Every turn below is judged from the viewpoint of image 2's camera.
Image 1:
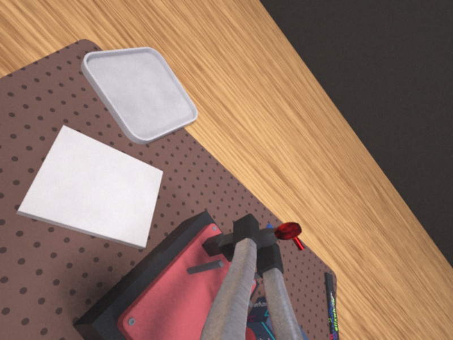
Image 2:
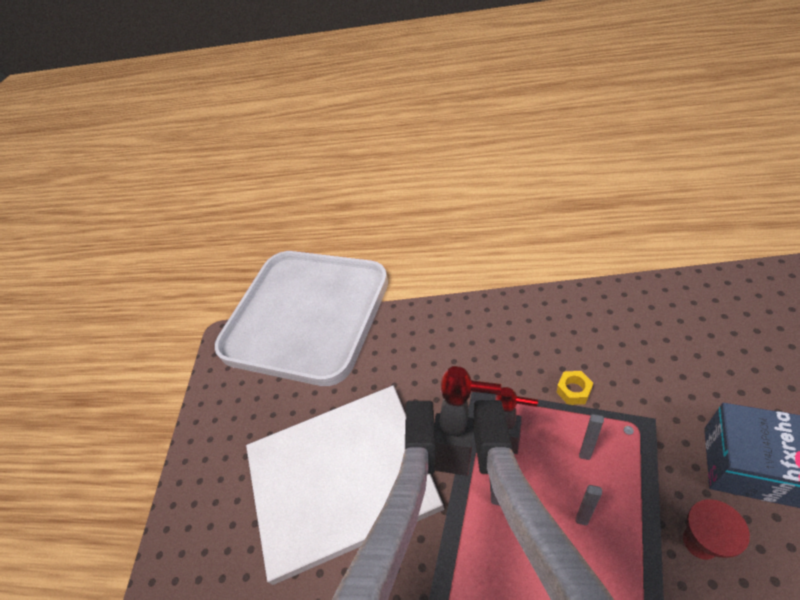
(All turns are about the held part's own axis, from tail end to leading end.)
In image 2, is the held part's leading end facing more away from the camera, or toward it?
Away
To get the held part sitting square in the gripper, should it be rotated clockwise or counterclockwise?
Counterclockwise
